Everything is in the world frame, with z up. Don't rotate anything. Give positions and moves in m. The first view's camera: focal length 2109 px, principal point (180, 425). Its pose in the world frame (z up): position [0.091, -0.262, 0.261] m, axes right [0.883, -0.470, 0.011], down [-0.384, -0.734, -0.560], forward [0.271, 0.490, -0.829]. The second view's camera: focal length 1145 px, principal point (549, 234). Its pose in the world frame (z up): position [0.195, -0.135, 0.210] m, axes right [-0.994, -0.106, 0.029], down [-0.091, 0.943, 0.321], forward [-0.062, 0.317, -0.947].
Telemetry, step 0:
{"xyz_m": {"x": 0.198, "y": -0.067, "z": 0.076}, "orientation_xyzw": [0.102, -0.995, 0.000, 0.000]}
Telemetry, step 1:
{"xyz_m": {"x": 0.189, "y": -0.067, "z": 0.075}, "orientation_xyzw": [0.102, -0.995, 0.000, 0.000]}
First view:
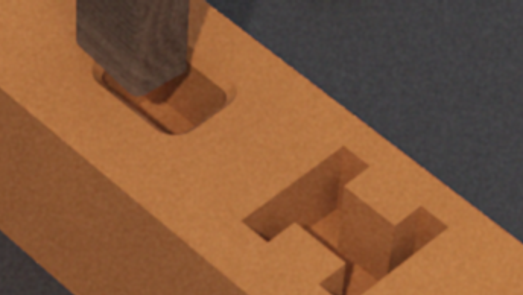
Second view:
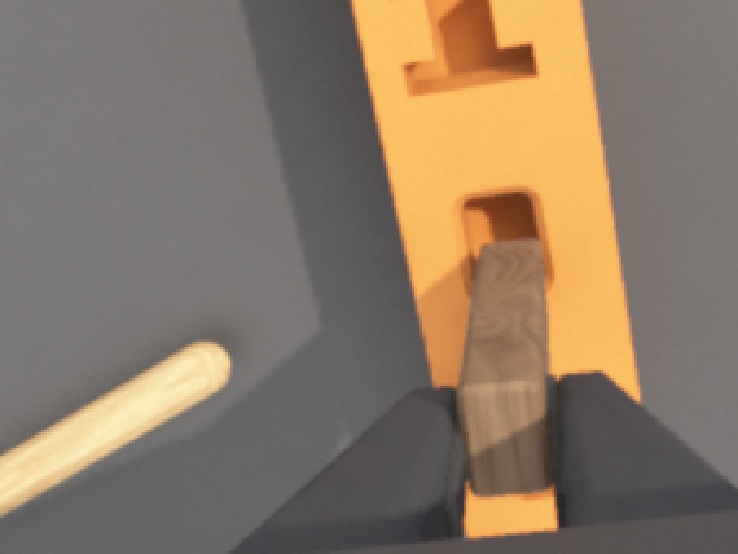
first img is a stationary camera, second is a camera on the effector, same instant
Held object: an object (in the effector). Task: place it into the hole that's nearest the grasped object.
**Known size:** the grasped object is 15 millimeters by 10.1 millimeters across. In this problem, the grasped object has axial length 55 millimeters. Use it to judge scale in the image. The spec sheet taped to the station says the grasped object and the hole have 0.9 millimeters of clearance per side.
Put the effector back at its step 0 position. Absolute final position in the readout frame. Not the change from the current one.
{"x": 0.198, "y": -0.067, "z": 0.076}
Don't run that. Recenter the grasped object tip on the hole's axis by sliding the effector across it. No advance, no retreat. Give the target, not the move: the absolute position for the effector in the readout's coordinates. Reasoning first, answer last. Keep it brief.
Now at {"x": 0.189, "y": -0.067, "z": 0.075}
Move by {"x": 0.002, "y": -0.006, "z": 0.000}
x: 0.189 + 0.002 = 0.191
y: -0.067 - 0.006 = -0.073
z: 0.075 + 0.000 = 0.075
Answer: {"x": 0.191, "y": -0.073, "z": 0.075}
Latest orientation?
[0.102, -0.995, 0.000, 0.000]
